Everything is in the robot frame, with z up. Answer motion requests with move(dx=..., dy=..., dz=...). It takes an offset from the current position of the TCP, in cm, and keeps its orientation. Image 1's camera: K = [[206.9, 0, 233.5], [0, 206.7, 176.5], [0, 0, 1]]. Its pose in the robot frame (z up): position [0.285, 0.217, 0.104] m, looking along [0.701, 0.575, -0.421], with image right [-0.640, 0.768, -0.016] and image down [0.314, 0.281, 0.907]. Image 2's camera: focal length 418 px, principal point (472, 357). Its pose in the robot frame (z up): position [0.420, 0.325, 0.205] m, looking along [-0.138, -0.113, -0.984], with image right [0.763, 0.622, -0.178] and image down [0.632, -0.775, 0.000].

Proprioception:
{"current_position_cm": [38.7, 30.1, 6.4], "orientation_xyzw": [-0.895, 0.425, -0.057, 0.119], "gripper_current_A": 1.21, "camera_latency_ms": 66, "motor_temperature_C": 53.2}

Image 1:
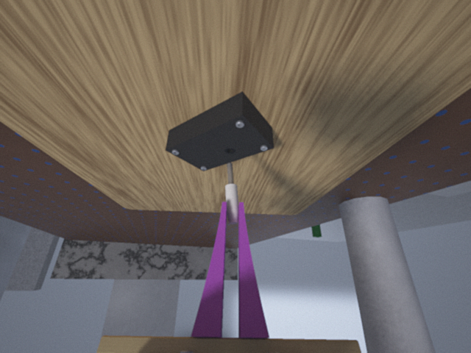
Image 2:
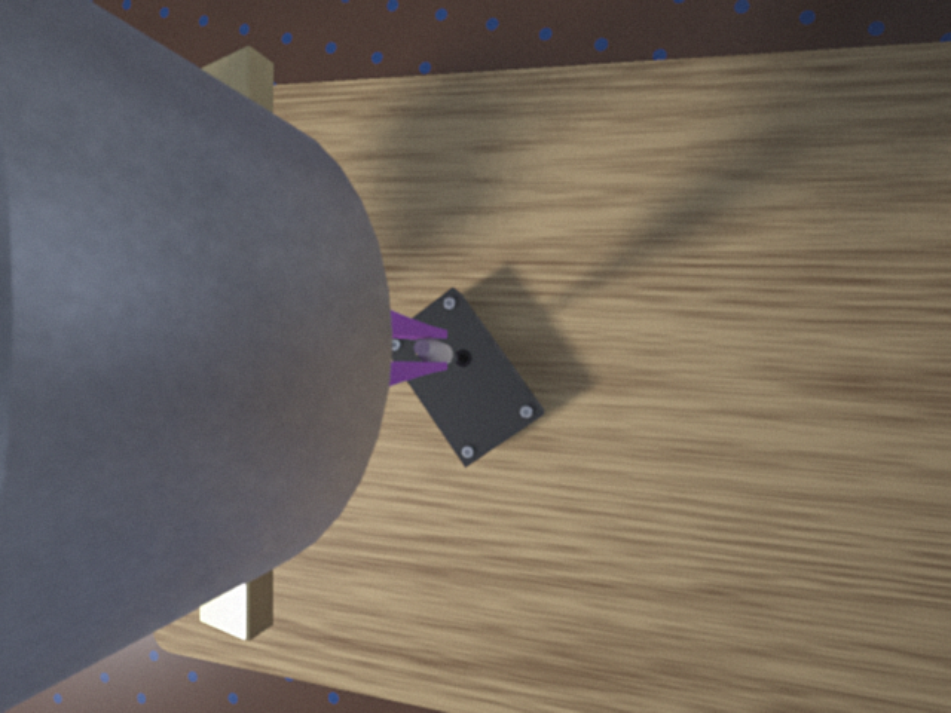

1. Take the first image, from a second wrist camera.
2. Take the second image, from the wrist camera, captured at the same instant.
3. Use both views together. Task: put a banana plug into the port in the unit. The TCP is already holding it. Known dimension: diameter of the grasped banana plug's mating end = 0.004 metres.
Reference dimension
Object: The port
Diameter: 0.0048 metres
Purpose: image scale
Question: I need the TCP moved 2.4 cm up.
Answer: move(dx=0.0, dy=0.0, dz=2.4)
